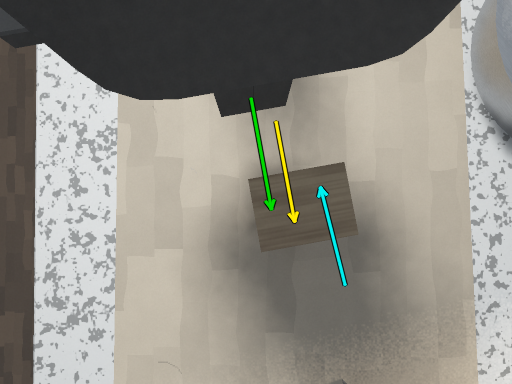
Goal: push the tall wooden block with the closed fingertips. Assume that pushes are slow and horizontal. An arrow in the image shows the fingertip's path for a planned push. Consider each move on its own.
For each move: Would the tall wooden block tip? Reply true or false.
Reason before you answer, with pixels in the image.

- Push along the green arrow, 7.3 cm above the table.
Center of mass: [289, 209]
Path: [251, 98] to [271, 208]
The push is 7.3 cm up, and the edge of the base is 1.4 cm past the center of mass.
Tipping takes table friction over about 0.2, and most tables have more.
Answer: true

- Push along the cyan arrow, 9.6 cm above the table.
Center of mass: [289, 209]
Path: [345, 284] to [320, 187]
The push is 9.6 cm up, and the edge of the base is 1.5 cm past the center of mass.
Tipping takes table friction over about 0.2, and most tables have more.
Answer: true
